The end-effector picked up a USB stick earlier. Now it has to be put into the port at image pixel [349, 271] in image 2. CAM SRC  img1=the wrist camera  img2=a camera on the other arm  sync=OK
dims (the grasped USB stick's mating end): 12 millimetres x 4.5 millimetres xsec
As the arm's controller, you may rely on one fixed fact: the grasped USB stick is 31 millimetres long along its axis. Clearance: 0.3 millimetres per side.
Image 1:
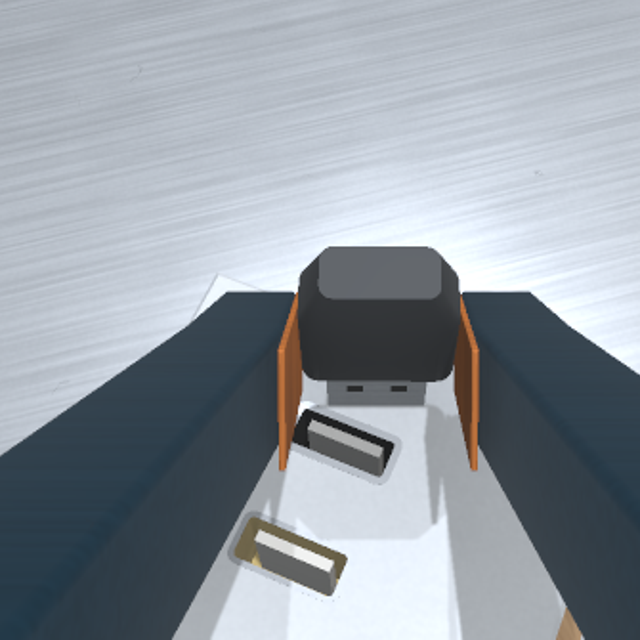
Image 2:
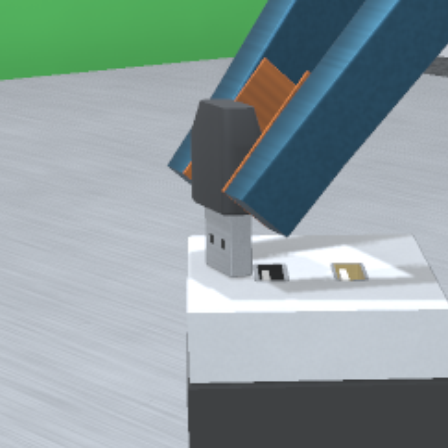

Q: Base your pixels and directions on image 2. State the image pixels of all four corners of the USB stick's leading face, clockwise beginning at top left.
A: x=205, y=264, x=227, y=262, x=252, y=275, x=230, y=278
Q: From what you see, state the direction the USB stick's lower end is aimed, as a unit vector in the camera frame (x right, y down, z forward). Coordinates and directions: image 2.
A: [-0.03, 0.93, 0.35]
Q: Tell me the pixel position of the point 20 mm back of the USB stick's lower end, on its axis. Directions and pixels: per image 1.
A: x=378, y=319
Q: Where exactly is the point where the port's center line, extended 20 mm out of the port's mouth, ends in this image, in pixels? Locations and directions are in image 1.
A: x=278, y=497
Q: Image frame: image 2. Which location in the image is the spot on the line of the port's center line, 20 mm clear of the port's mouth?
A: x=349, y=166
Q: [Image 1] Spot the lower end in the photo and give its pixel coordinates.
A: x=376, y=389
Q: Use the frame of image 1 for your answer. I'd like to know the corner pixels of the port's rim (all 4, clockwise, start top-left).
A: x=251, y=515, x=349, y=556, x=331, y=598, x=231, y=555
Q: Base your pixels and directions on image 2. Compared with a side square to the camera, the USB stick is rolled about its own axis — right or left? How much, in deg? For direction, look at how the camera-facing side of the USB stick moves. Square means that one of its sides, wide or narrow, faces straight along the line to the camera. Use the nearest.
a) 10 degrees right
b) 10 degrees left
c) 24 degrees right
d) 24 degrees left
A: c
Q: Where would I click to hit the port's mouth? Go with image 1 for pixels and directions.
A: x=290, y=555
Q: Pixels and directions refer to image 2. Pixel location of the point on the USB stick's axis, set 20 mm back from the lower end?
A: x=227, y=163
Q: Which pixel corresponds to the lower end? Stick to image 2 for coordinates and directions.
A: x=228, y=270
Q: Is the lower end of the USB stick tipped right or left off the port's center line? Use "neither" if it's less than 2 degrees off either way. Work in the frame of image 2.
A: neither
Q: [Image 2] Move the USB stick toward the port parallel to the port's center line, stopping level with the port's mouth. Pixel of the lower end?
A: x=228, y=271
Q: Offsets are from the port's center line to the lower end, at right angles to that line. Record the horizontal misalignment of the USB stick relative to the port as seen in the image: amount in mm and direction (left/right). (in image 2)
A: 23 mm left
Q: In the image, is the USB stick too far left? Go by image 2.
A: Yes
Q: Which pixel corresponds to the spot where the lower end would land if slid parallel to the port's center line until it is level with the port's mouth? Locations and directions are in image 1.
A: x=376, y=390
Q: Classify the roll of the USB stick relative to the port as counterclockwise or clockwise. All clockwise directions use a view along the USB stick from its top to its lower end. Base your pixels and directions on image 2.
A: counterclockwise
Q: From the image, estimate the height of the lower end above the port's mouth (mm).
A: 0
